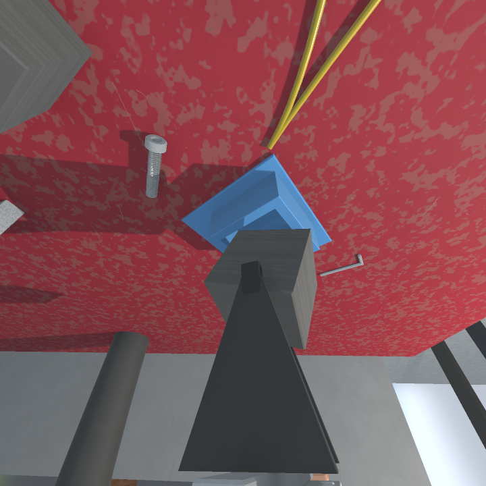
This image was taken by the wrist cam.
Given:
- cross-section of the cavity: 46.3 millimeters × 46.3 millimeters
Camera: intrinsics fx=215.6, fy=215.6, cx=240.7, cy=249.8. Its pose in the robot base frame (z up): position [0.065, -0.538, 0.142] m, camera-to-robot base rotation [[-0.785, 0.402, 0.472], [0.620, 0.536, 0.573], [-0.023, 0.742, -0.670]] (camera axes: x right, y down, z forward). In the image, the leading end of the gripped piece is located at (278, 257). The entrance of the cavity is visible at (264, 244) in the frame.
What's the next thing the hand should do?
Swing the gripped piece's back end 20° to the right and 9° further from the camera, pivoting on its leading end. Roll it 20° anticlockwise, as seen from its back end. Move the gripped piece 8.8 mm to the left and 4.8 mm further from the camera. Then push it straight in.

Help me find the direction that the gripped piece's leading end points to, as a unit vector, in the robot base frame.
[-0.22, 0.29, -0.93]

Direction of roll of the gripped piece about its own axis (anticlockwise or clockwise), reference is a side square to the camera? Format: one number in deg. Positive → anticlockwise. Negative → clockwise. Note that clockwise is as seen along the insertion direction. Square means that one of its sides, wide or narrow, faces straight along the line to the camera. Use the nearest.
26

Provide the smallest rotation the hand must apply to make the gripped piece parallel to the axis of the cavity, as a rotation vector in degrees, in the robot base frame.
[-17, -13, 0]

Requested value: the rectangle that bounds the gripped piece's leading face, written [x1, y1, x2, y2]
[240, 229, 316, 283]

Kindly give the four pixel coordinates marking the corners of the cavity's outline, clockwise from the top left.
(220, 240), (275, 208), (307, 248), (257, 270)

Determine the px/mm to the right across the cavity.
1.4

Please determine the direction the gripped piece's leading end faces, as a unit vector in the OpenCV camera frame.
[0.38, -0.63, 0.68]

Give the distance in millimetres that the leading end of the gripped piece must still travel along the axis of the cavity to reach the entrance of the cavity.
17.6 mm

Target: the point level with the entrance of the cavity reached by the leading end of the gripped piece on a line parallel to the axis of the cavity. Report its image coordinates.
(276, 238)
